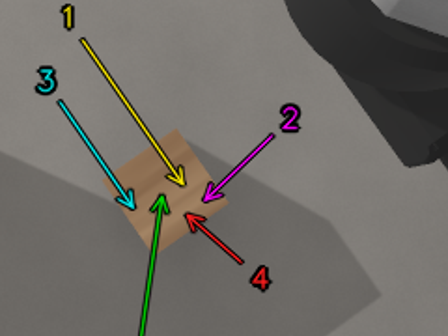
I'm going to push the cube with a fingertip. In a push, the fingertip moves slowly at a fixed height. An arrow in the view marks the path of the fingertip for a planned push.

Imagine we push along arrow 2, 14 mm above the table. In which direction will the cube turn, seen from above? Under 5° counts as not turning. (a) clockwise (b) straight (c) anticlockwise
a
